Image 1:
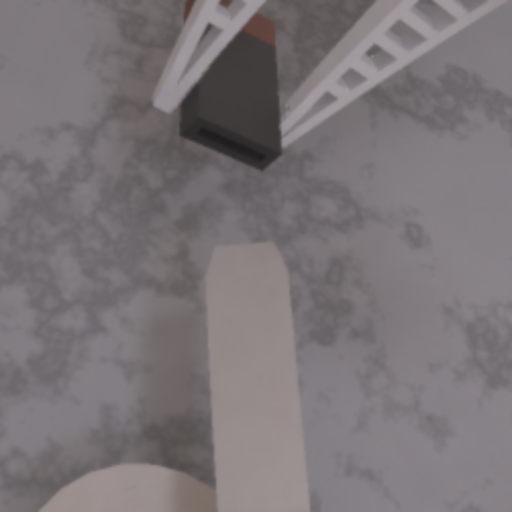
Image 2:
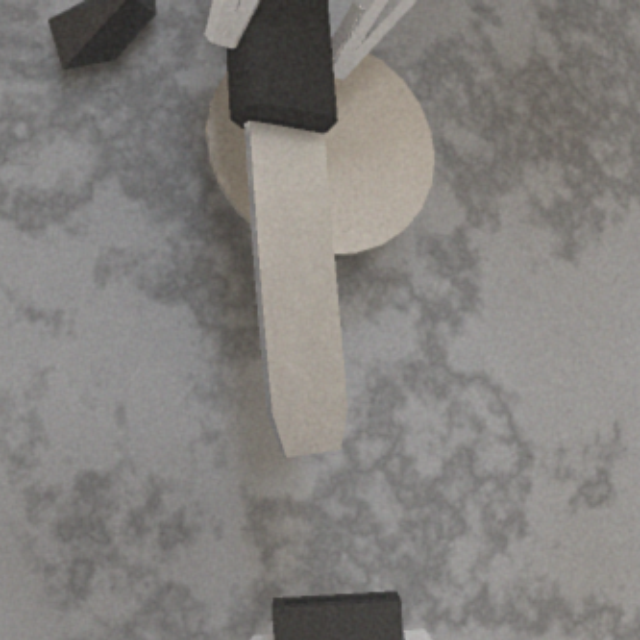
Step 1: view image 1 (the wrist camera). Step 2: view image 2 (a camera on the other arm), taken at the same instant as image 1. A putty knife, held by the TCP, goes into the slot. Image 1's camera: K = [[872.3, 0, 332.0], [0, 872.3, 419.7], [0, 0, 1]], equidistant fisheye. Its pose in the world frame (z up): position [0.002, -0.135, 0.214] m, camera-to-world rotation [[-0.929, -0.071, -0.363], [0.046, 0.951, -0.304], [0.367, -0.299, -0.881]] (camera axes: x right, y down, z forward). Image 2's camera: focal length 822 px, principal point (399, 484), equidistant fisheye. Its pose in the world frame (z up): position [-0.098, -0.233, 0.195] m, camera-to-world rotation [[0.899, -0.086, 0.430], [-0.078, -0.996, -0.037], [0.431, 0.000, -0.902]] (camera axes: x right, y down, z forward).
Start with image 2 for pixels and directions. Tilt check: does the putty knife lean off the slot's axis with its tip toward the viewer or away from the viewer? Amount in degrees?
Toward, 1°
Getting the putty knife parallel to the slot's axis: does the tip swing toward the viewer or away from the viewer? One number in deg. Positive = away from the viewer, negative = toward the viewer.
1
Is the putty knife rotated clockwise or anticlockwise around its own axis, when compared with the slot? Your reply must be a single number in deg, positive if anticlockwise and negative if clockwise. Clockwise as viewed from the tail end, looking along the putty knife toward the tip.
39
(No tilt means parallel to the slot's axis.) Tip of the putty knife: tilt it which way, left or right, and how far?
3° to the left
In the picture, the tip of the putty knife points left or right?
right
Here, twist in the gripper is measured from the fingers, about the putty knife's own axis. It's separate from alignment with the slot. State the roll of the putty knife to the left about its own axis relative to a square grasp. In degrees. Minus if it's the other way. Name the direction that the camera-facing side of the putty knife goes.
0
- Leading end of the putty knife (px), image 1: (244, 244)
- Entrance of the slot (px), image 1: (231, 144)
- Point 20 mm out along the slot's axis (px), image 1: (233, 211)
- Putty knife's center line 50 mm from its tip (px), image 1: (259, 458)
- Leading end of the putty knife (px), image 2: (312, 453)
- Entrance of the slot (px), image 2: (335, 599)
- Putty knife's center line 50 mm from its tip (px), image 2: (290, 192)
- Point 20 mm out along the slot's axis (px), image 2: (330, 496)
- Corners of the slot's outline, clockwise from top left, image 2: (286, 600), (384, 594), (386, 598), (285, 604)
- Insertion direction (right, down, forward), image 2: [0.04, 0.99, 0.12]
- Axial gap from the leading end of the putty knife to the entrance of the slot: 28.4 mm
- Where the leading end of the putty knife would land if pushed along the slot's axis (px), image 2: (320, 600)
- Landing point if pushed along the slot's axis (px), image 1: (241, 149)
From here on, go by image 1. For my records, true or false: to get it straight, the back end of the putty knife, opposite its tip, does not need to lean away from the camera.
True
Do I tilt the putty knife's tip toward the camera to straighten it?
No.
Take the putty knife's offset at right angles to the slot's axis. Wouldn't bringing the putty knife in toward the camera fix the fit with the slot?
Yes
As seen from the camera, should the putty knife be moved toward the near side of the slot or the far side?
near
